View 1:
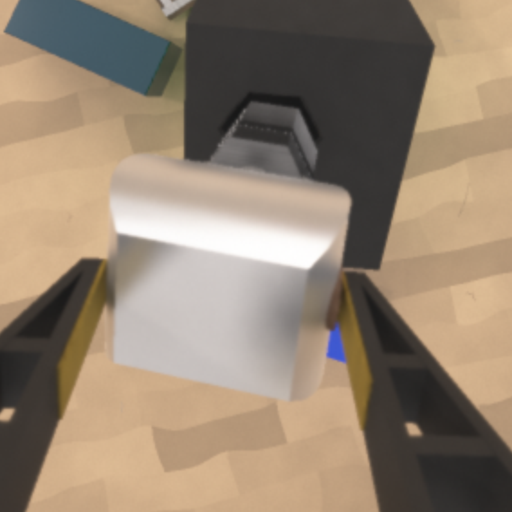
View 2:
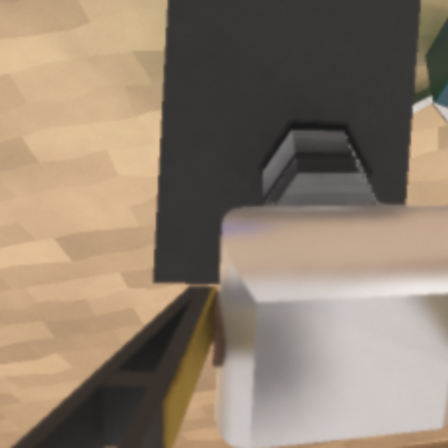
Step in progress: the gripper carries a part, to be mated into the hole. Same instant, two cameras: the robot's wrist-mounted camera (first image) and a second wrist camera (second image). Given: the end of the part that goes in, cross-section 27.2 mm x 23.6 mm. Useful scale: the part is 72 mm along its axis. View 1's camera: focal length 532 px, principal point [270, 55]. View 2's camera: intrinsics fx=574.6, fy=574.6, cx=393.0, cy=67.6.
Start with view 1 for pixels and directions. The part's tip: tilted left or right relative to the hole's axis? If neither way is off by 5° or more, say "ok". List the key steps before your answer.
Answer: Tip at [271, 141]
50 mm back along its center line: [233, 241]
If it were straight, that would be at [263, 284]
The difference has a component of 31.4 px left
At about 4.91 px/mm, that's 31.4 / 4.91 = 6.4 mm
Its tail end leans asin(6.4 / 50) = 7° that way, so its tip points right
So: Right

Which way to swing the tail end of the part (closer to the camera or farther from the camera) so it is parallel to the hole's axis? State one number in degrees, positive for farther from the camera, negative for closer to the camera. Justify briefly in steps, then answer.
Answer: If it were straight, the part would be seen about 36° from end-on
It's seen about 25° from end-on
Its tail end leans 36 - 25 = 11° closer to the camera, so its tip points farther from the camera
So: +11

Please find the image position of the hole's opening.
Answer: [270, 133]

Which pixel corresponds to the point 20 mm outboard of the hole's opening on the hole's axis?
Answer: [267, 177]

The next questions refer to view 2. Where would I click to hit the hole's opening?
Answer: [315, 169]

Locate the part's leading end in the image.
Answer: [314, 170]

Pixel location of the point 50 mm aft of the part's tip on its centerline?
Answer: [338, 283]

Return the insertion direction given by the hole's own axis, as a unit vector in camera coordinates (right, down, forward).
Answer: [-0.10, -0.05, 0.99]

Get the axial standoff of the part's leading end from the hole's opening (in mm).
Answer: 3.2 mm

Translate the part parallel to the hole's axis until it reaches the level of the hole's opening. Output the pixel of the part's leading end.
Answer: [314, 167]

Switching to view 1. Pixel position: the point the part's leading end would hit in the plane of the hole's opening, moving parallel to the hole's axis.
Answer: [271, 135]

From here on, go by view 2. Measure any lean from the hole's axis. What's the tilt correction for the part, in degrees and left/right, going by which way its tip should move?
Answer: 7° right

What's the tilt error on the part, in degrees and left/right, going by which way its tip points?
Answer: 7° left
